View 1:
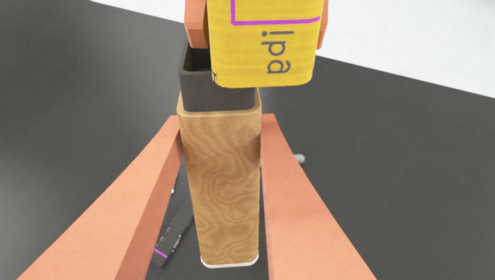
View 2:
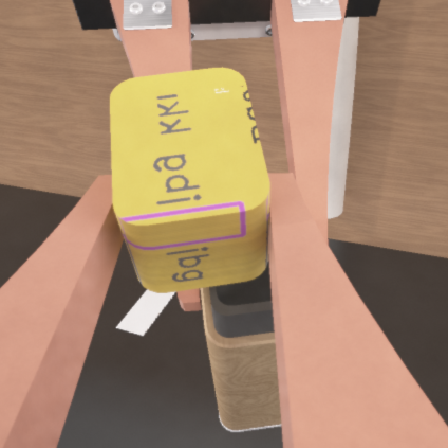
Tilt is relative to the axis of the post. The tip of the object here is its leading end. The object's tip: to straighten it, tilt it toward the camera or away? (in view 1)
Toward, by 3°.
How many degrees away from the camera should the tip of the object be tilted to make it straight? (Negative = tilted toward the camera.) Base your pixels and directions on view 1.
-3°
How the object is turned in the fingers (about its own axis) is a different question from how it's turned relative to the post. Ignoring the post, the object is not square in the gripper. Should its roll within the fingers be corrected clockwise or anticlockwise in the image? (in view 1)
Clockwise
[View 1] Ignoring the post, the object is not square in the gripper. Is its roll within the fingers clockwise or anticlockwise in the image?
Anticlockwise
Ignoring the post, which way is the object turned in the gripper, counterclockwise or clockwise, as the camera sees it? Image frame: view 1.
It's turned counterclockwise in the gripper.
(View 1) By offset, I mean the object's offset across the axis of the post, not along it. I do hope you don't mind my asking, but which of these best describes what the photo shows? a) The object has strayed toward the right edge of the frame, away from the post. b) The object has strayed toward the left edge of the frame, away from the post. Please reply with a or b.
a
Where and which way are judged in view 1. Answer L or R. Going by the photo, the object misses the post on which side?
R
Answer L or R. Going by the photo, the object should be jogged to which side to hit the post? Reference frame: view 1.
L
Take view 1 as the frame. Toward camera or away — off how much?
8.1 mm toward the camera.
